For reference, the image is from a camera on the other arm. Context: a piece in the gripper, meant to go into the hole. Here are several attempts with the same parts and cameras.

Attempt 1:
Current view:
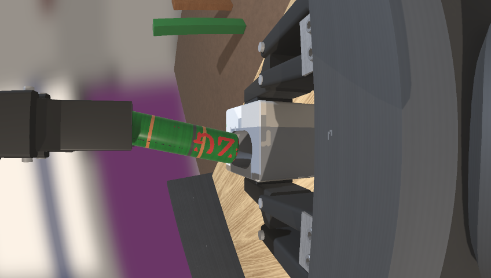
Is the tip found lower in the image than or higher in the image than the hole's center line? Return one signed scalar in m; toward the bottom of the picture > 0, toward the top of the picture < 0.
-0.0005
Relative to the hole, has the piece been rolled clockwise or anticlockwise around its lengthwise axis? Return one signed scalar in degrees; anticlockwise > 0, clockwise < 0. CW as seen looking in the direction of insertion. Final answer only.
0
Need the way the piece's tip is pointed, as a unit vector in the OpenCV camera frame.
[0.90, 0.20, 0.38]
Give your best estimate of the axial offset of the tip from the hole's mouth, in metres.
0.0057

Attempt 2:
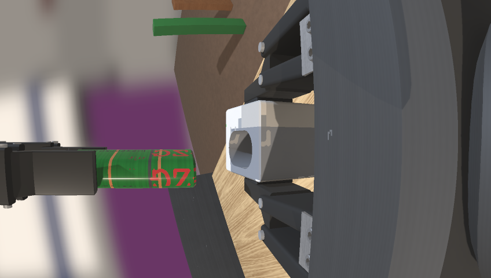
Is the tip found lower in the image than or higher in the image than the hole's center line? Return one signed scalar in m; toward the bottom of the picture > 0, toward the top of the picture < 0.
0.0093
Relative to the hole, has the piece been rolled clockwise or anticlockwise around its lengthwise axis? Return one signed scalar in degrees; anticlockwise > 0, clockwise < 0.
-13
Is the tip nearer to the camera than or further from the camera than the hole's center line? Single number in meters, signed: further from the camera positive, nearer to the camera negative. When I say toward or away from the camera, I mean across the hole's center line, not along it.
0.0073
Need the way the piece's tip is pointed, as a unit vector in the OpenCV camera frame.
[0.96, 0.00, 0.28]
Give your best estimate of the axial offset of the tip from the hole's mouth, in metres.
0.0239

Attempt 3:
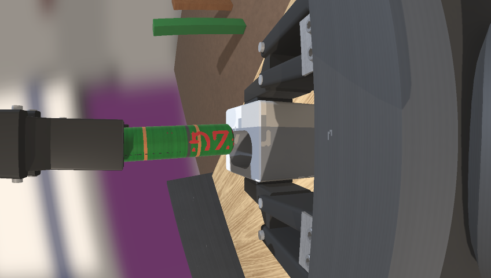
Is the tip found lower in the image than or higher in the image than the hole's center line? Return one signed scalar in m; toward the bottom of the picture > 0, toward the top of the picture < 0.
-0.0055
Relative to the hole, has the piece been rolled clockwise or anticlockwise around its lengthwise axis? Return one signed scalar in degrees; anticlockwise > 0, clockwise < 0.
0
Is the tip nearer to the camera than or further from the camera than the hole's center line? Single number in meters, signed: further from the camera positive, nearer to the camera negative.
0.0013
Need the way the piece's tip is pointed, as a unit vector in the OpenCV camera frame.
[0.89, -0.05, 0.44]
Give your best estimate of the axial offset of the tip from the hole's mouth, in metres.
0.0083

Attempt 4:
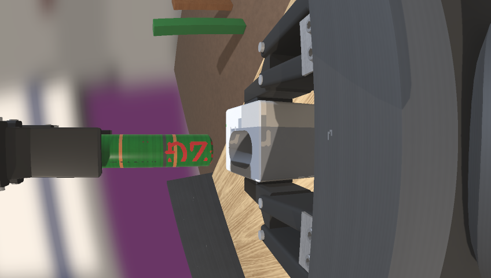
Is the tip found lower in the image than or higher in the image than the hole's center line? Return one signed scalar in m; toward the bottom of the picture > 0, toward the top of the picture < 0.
0.0000
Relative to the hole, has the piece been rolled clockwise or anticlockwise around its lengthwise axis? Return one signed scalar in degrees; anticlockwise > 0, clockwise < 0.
0
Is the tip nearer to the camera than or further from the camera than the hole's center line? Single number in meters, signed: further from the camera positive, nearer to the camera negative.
0.0000
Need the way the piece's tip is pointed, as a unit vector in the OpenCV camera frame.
[0.92, 0.00, 0.39]
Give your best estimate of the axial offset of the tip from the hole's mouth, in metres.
0.0185

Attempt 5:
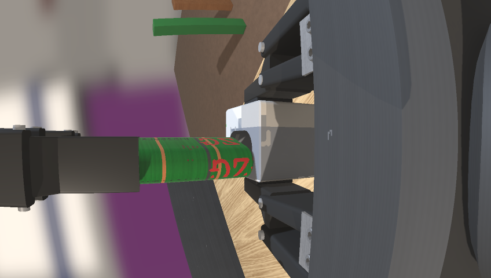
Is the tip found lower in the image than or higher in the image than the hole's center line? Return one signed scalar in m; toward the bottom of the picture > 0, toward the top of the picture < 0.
0.0039
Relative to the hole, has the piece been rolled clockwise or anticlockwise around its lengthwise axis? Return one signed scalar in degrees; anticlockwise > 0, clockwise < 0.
-16
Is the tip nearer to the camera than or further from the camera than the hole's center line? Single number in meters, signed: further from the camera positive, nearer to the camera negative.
-0.0054
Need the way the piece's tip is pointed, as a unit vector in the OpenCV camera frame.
[0.87, 0.00, 0.50]
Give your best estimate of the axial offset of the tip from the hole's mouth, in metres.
0.0018

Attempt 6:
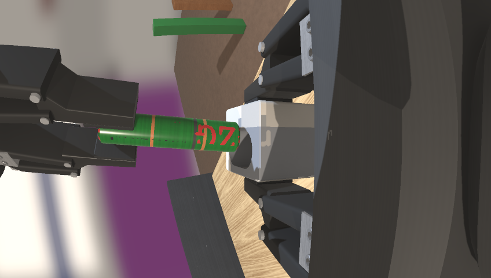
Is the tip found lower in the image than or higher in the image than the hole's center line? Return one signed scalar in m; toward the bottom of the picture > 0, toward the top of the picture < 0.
-0.0061
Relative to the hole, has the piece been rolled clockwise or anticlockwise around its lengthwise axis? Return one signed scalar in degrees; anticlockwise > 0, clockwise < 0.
2
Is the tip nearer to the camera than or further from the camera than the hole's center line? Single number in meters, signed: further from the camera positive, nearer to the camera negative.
0.0021
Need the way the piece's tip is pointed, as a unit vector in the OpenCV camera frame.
[0.93, 0.07, 0.35]
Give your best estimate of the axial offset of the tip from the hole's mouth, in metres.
0.0034

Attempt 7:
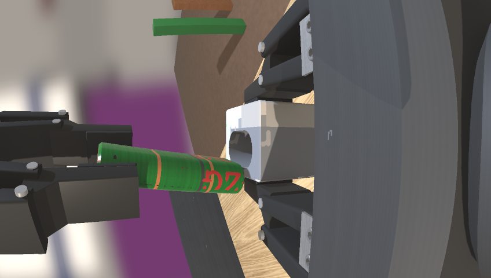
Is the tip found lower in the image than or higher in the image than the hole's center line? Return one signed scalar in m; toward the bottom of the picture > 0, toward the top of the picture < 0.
0.0140
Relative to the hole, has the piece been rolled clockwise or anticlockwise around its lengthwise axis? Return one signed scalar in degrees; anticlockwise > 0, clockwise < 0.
-6
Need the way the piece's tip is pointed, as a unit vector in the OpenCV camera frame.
[0.83, 0.14, 0.54]
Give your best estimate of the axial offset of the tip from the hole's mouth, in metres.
0.0054

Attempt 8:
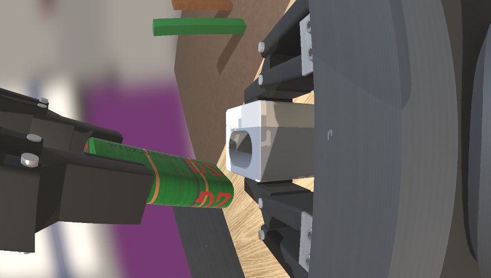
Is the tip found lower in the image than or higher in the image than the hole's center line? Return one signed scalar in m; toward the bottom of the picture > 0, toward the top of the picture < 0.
0.0188
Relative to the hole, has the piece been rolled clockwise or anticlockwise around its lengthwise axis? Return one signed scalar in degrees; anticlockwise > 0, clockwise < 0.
-25
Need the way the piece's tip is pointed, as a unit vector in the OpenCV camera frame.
[0.68, 0.21, 0.70]
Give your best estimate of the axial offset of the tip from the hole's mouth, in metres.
0.0124
